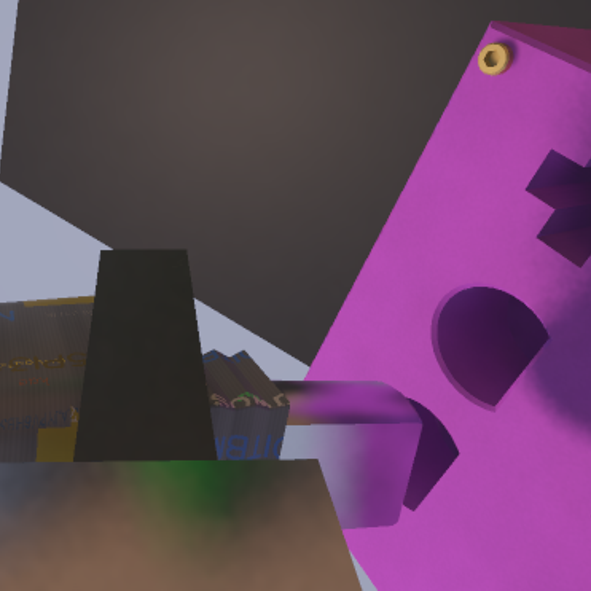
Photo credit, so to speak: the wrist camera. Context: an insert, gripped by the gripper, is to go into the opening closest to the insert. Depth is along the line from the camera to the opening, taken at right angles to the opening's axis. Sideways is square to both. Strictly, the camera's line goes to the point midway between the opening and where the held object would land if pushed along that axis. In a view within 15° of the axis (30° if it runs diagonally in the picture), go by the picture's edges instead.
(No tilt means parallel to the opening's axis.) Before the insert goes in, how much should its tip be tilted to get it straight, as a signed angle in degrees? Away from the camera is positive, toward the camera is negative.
+6°
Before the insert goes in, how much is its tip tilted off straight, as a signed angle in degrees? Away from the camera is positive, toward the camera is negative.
-6°
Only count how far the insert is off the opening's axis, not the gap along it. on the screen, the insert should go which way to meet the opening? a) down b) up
b
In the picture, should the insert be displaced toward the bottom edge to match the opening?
No
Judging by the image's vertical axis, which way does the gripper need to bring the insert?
Up
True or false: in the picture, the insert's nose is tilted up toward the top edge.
False
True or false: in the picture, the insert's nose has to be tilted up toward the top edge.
True
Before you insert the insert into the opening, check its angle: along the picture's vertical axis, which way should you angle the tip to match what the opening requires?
Up
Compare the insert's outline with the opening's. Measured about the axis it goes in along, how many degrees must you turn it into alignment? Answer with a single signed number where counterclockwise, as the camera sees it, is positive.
-21 degrees
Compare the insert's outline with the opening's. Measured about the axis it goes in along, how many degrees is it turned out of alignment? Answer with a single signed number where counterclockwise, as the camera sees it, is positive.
+21 degrees
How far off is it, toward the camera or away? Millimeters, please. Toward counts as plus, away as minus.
-6.3 mm
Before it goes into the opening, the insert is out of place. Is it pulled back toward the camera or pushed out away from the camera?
Pushed out
